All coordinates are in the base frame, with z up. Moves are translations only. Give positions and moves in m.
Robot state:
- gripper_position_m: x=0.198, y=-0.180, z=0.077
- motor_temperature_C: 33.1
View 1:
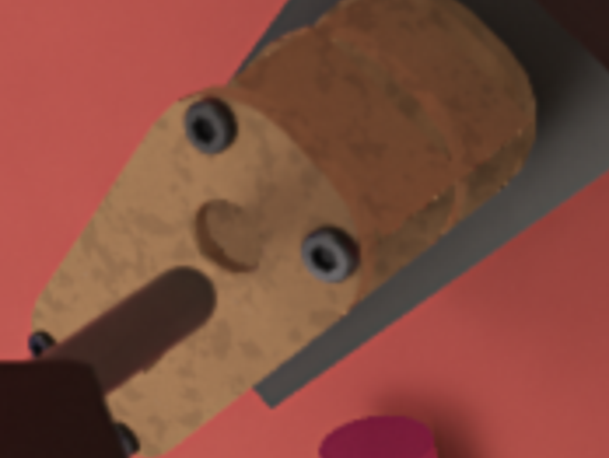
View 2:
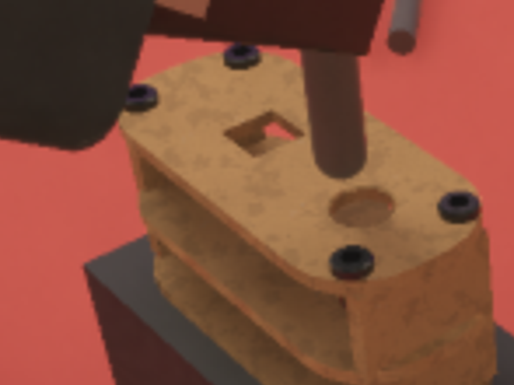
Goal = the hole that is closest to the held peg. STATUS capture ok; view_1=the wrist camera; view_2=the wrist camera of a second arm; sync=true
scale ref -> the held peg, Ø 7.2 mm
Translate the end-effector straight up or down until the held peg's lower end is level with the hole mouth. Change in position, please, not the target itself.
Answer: x=0.000, y=0.000, z=-0.007
